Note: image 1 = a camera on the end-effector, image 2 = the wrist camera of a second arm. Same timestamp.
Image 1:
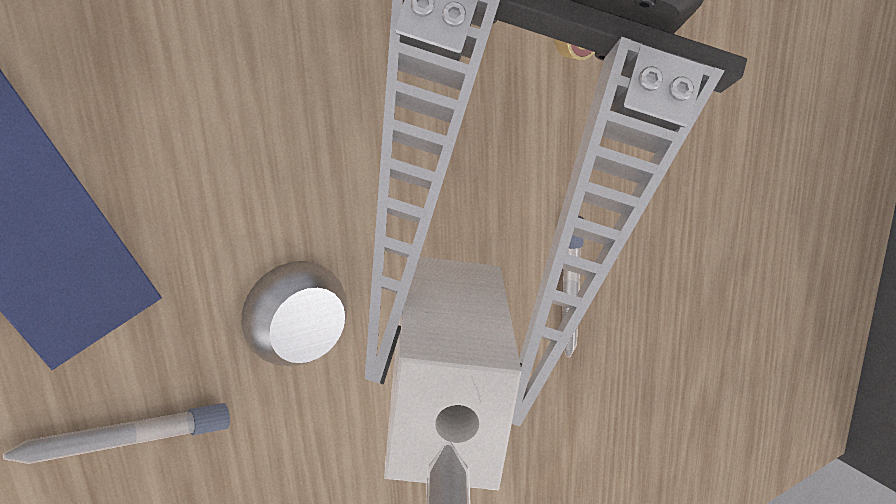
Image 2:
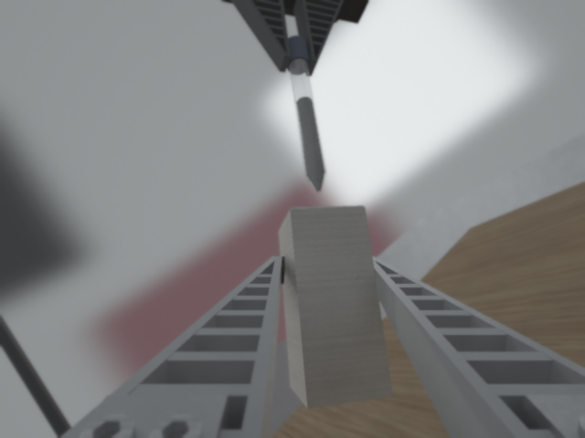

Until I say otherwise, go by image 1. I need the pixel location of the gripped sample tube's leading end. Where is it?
(448, 445)
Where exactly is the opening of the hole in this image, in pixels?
(457, 424)
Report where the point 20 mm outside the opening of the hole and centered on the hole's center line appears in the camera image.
(460, 479)
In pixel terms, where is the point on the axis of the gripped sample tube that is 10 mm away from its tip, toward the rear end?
(448, 480)
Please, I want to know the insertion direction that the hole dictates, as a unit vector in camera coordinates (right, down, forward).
[-0.02, -0.36, 0.93]
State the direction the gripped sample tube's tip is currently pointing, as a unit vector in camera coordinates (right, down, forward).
[0.00, -0.49, 0.87]
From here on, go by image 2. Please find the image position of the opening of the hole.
(314, 217)
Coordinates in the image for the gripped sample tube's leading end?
(318, 191)
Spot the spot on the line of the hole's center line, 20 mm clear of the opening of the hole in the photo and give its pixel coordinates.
(309, 170)
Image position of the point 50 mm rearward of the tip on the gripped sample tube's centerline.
(303, 95)
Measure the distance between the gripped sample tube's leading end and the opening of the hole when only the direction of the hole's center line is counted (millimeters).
10.3 mm
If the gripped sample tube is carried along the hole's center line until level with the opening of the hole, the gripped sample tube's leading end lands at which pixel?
(321, 216)
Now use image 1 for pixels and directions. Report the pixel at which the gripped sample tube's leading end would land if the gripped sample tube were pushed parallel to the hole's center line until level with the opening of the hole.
(447, 418)
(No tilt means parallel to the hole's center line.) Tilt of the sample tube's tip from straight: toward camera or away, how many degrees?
Toward, 8°
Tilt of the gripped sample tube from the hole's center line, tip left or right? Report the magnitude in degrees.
right, 1°
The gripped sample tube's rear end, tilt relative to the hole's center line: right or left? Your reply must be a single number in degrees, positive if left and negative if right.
1
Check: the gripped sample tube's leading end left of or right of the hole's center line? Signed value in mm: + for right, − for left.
-2.2
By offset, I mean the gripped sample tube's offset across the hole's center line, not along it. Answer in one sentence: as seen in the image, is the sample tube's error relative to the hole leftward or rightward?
Its error is leftward.
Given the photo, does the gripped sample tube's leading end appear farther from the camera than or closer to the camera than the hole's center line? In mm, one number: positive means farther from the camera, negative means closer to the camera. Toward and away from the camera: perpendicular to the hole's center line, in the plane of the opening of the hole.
-1.5
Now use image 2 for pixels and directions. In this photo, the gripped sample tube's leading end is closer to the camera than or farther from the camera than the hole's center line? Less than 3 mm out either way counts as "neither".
neither
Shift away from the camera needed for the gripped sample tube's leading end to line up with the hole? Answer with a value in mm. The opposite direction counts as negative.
0.4
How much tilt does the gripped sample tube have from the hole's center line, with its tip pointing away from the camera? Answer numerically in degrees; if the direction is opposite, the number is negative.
-8
